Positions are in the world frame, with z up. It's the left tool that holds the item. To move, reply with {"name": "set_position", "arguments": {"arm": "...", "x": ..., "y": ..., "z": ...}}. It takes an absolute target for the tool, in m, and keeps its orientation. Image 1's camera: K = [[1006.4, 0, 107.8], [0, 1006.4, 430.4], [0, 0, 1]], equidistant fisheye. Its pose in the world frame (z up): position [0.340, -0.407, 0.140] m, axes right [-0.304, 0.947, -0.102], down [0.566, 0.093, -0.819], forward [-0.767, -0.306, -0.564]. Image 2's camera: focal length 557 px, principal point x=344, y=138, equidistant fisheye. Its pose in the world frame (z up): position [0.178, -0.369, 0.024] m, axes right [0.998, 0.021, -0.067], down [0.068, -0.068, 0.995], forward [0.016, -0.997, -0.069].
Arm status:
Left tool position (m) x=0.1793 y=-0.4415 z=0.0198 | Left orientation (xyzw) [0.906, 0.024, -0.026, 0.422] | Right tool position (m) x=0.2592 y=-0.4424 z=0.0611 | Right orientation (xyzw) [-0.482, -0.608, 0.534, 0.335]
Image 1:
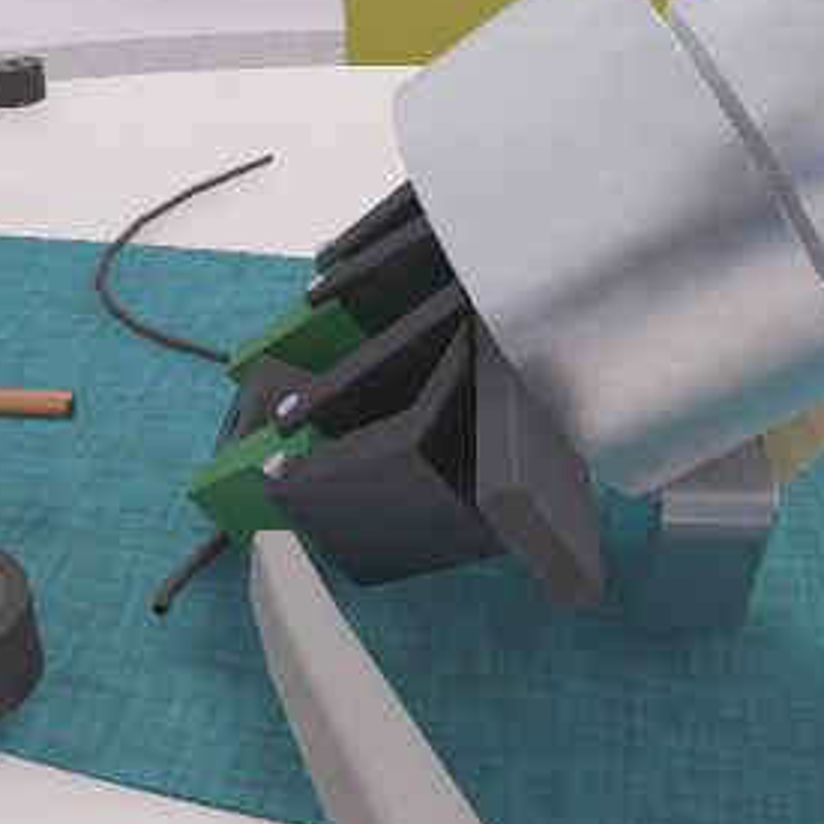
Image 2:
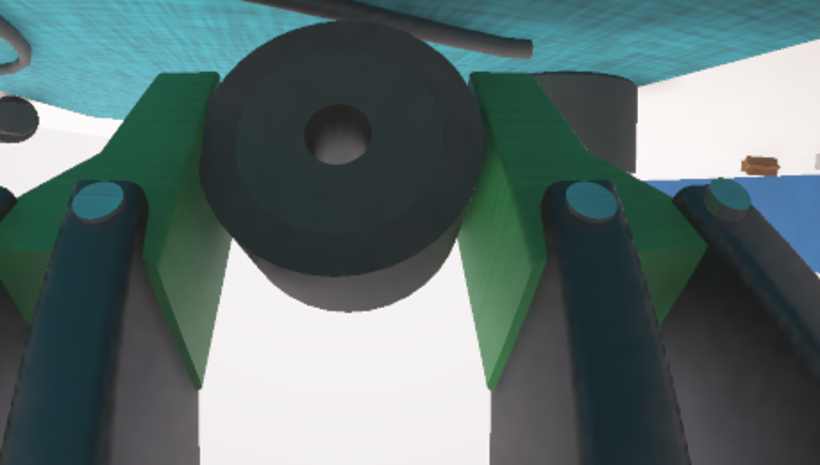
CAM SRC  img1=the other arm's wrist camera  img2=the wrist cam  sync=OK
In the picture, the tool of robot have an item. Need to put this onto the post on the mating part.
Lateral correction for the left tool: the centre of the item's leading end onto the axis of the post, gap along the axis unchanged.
{"name": "set_position", "arguments": {"arm": "left", "x": 0.1705, "y": -0.4422, "z": 0.0164}}
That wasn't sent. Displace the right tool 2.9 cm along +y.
{"name": "set_position", "arguments": {"arm": "right", "x": 0.2592, "y": -0.4134, "z": 0.0611}}
